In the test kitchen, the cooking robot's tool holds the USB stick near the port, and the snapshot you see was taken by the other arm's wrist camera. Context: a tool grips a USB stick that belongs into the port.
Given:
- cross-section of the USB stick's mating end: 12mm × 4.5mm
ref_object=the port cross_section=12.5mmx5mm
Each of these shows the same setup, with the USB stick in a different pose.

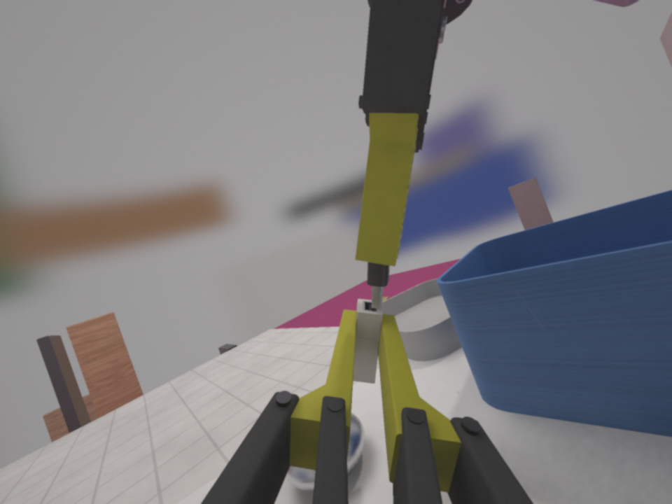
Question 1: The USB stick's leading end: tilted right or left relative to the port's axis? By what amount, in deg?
Right, 3°
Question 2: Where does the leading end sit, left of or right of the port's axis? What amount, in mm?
Right, 4.0 mm
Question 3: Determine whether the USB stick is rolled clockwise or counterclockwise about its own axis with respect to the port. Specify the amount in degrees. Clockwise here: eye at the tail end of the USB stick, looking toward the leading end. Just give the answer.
Clockwise, 11°
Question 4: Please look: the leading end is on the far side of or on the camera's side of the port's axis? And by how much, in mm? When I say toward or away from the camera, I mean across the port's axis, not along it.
Far side, 0.8 mm
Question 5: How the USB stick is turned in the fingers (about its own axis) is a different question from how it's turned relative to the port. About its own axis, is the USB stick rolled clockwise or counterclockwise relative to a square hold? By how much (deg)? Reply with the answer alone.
0°
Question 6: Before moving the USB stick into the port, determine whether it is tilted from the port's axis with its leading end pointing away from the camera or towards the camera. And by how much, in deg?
0°
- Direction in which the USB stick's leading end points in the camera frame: [-0.02, 0.99, 0.14]

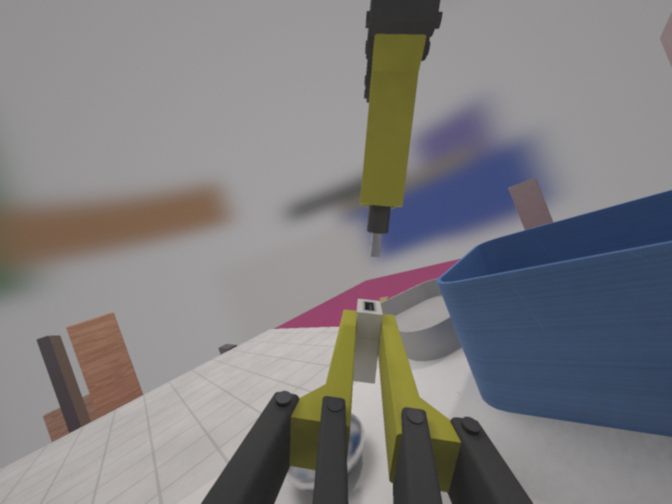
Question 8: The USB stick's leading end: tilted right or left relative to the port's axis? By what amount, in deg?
0°
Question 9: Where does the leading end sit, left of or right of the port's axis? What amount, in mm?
0.0 mm
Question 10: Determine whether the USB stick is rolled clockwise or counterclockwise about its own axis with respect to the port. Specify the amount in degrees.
0°
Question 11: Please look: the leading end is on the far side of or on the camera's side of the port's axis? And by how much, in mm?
0.0 mm
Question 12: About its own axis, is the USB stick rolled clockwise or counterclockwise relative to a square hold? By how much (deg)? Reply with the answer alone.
0°
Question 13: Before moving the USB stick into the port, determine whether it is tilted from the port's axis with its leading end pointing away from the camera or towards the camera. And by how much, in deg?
0°
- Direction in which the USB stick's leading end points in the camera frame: [-0.08, 0.99, 0.15]

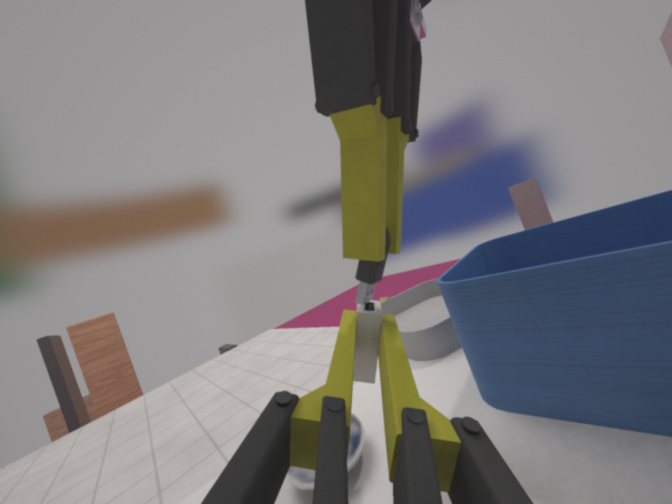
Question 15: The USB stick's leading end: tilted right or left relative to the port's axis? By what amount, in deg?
Left, 7°
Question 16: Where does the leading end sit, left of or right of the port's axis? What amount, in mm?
Left, 3.2 mm
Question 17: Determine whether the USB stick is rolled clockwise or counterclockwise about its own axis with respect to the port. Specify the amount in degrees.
Clockwise, 25°
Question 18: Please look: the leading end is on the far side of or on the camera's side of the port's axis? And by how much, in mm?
Camera's side, 1.6 mm
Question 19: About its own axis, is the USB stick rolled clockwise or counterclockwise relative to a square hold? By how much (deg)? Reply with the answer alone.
0°
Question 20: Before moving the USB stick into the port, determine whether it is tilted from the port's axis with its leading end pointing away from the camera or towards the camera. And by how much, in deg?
Away, 1°
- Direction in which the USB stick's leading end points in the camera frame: [-0.19, 0.97, 0.18]

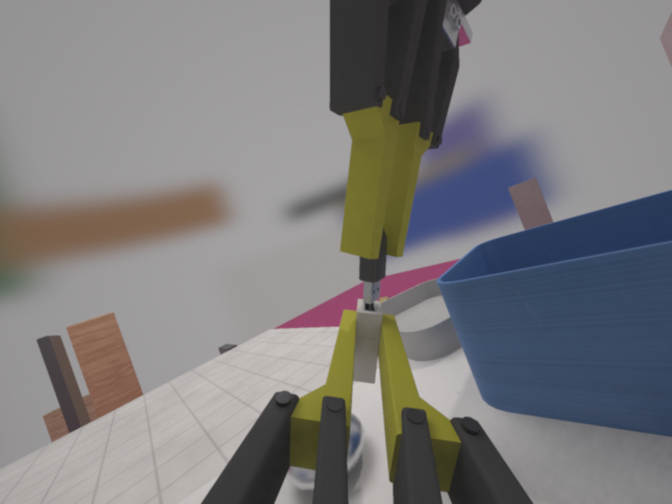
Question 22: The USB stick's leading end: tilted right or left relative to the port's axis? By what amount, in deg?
Right, 3°
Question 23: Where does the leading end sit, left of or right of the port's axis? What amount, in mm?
Right, 0.9 mm
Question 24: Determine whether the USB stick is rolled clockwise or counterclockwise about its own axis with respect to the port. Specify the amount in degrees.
Clockwise, 26°
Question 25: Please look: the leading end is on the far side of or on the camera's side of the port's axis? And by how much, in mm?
Far side, 1.5 mm
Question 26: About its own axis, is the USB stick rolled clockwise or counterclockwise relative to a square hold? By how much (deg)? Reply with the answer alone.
Counterclockwise, 11°
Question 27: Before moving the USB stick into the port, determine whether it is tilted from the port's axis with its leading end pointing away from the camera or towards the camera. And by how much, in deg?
Away, 1°
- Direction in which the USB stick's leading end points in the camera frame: [-0.01, 0.99, 0.16]

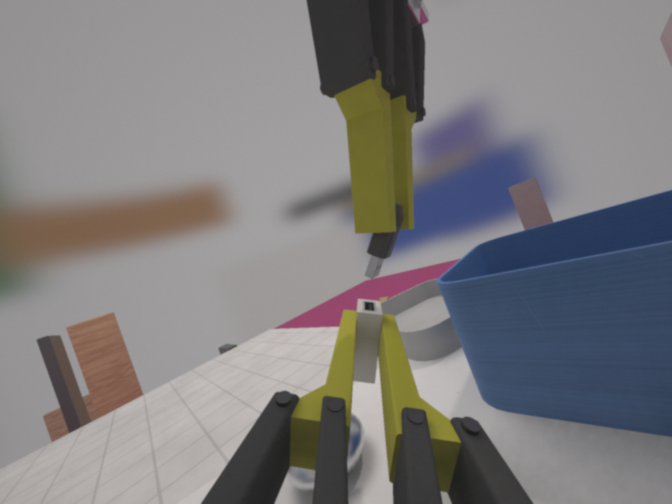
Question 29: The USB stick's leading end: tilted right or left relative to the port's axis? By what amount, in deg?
Left, 12°
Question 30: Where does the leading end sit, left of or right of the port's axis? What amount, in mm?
Left, 0.4 mm
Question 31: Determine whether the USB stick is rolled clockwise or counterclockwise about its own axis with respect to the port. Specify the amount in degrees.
Clockwise, 21°
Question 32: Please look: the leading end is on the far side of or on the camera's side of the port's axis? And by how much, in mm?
Far side, 4.1 mm
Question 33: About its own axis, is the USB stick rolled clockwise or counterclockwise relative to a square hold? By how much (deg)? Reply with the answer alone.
Counterclockwise, 9°
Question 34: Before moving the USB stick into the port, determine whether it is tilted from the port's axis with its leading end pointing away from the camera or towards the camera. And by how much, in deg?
Away, 2°
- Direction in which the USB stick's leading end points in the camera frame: [-0.27, 0.94, 0.22]
